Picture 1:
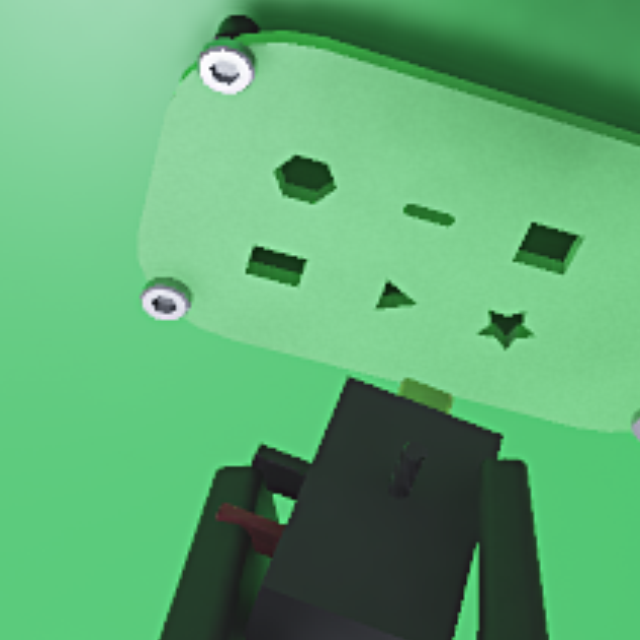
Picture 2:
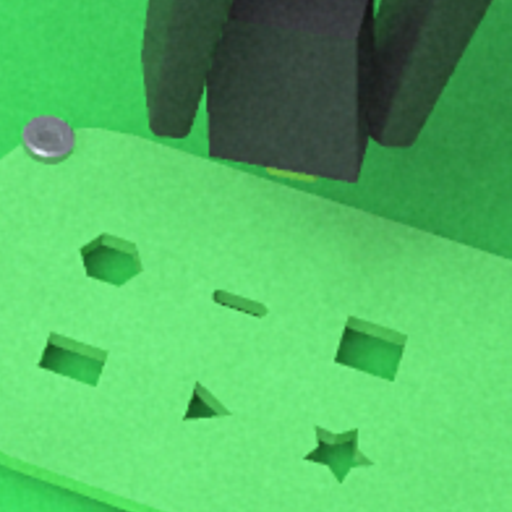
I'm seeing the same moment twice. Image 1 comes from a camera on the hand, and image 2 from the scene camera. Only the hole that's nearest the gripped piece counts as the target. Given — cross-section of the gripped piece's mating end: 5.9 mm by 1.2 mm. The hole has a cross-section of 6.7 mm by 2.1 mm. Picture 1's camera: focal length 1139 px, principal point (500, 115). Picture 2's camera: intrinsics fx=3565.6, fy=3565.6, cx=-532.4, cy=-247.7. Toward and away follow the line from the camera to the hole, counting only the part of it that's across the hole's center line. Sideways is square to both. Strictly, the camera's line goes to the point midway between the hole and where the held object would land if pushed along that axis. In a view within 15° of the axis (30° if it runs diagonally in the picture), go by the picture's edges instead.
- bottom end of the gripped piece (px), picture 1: (428, 389)
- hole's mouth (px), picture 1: (429, 215)
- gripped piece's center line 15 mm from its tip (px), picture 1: (390, 504)
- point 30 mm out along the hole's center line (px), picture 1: (408, 408)
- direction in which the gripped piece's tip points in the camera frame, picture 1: [0.19, -0.53, 0.83]
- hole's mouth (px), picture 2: (239, 303)
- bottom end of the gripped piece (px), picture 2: (292, 174)
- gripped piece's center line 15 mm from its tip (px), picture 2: (290, 87)
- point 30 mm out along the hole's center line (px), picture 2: (280, 152)
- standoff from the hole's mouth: 26.9 mm
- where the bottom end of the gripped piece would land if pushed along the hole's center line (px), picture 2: (255, 308)
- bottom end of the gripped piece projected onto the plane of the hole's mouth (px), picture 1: (444, 219)
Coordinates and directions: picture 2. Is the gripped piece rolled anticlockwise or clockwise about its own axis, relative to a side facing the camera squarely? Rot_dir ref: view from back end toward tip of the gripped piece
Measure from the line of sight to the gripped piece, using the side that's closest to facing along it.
clockwise
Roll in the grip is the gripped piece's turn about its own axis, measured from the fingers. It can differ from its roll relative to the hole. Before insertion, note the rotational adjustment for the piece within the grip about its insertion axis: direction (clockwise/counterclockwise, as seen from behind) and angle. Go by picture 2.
Counterclockwise, 20°
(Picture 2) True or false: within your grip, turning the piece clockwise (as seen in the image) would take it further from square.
True
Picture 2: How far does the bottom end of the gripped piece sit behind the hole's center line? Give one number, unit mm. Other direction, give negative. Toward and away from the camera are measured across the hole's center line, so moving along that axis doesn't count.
-0.1
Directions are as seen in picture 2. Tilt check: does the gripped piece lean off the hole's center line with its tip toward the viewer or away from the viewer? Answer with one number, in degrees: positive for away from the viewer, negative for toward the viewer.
-1
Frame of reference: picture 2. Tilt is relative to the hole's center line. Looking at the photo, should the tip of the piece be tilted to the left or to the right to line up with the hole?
To the left.
